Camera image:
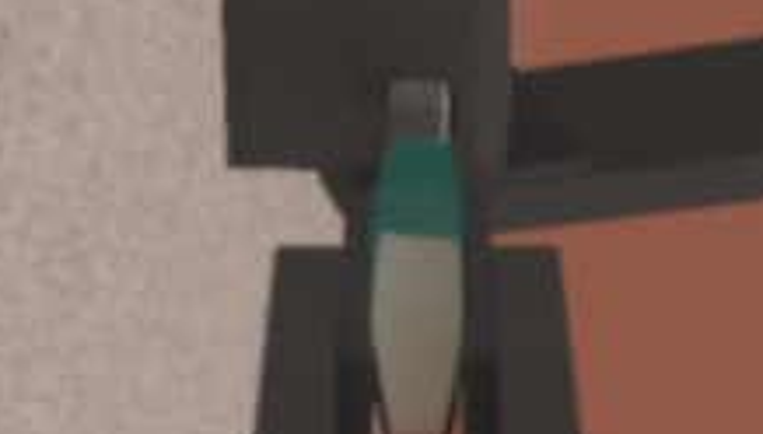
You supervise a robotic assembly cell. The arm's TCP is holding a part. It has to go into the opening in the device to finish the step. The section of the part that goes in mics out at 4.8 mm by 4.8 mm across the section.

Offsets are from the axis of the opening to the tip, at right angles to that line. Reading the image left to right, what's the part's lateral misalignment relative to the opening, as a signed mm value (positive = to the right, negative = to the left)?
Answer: -1 mm
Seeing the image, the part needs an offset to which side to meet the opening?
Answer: The right
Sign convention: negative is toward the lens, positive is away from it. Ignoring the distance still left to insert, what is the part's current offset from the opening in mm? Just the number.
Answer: -1
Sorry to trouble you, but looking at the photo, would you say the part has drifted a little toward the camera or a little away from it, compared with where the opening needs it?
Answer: toward
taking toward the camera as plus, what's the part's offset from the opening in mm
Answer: +1 mm
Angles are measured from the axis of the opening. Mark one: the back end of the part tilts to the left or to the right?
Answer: right
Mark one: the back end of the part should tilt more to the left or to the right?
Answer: left
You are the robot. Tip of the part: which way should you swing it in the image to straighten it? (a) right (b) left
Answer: a
